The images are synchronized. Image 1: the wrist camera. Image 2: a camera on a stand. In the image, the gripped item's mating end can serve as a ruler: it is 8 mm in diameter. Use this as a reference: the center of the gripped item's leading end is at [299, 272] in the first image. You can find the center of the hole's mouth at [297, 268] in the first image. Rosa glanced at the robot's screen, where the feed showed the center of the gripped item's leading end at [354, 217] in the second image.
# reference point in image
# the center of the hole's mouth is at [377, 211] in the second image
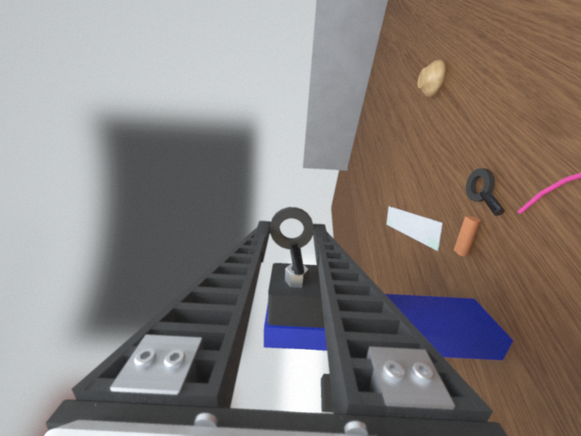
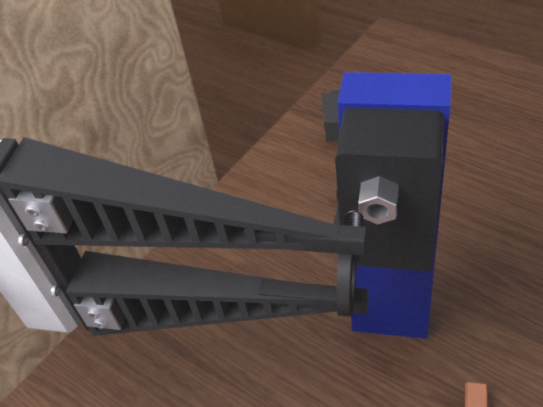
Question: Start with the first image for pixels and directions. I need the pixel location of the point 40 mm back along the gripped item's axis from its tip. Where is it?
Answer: [290, 221]
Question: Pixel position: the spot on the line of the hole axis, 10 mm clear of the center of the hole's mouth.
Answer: [297, 257]
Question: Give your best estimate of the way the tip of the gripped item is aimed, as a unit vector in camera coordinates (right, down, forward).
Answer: [0.15, 0.92, 0.36]
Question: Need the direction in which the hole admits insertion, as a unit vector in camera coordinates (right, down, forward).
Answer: [-0.05, 0.92, 0.40]
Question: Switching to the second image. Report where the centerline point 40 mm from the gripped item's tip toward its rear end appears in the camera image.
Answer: [345, 284]
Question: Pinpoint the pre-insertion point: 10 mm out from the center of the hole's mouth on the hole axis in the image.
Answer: [375, 230]
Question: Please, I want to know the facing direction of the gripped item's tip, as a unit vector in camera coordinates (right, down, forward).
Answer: [0.18, -0.60, 0.78]
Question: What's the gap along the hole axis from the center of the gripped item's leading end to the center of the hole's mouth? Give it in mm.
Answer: 2.8 mm
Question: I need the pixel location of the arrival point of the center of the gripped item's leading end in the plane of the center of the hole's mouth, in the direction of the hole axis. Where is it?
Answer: [355, 212]
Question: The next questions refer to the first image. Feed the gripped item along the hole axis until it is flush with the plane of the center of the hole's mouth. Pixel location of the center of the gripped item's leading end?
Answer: [299, 275]
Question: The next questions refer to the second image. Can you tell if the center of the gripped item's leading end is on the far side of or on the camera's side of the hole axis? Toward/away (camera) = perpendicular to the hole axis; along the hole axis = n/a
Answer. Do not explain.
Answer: Far side
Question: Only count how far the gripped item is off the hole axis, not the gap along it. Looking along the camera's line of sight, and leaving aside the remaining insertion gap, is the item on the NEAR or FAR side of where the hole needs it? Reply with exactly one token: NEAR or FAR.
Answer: FAR
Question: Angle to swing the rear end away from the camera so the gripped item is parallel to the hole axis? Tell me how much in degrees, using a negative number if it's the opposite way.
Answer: +12
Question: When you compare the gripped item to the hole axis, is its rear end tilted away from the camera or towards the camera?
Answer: Towards
